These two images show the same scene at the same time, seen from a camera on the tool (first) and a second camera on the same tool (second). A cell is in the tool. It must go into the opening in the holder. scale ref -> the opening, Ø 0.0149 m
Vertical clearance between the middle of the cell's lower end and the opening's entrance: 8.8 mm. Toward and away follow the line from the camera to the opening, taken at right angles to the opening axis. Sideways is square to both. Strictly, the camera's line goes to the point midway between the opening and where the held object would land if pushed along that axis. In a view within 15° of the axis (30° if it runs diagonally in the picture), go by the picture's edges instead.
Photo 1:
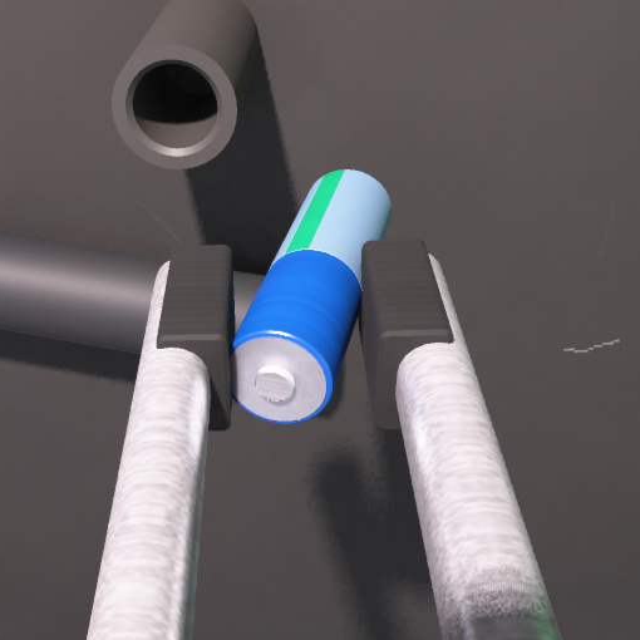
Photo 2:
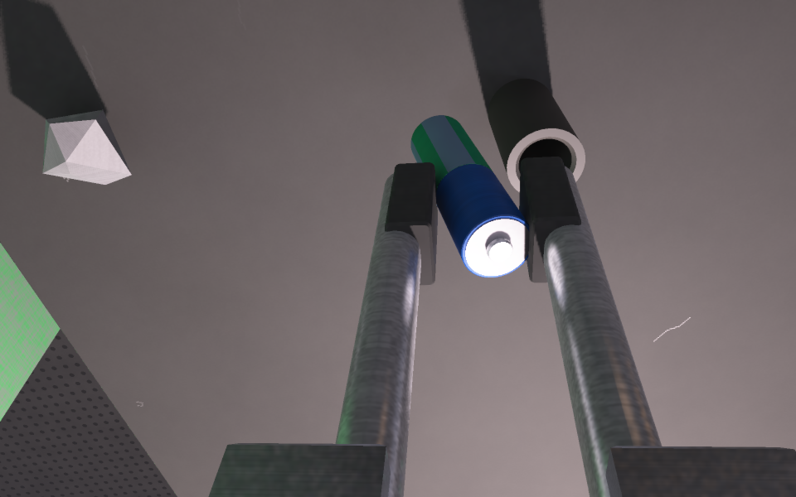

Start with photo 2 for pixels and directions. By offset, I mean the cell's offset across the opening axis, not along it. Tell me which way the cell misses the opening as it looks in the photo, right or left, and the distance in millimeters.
Left, 25.0 millimeters
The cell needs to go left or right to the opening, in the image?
Right
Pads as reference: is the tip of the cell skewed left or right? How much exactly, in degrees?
Left, 15°
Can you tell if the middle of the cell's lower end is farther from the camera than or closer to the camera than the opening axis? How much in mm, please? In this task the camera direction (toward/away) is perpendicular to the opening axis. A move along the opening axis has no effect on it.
Closer, 21.9 mm
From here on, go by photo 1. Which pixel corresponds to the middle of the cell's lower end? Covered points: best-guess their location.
(348, 208)
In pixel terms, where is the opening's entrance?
(173, 109)
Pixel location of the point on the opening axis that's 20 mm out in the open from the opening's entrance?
(151, 154)
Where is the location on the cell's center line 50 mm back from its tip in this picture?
(275, 380)
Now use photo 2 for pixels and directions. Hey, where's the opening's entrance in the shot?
(545, 164)
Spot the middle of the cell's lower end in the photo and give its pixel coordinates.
(437, 141)
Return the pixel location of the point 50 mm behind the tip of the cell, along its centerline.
(498, 248)
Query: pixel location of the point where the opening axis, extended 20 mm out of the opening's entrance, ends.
(562, 201)
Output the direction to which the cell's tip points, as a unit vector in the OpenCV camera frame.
[-0.18, -0.55, 0.82]
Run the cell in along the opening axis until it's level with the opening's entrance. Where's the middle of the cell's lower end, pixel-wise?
(435, 127)
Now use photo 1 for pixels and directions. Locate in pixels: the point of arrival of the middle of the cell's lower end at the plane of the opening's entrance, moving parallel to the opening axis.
(349, 186)
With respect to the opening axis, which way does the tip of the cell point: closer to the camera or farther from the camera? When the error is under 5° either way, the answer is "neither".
neither
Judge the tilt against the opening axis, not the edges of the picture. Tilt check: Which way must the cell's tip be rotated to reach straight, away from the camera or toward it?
The tip must be rotated 2° away from the camera.
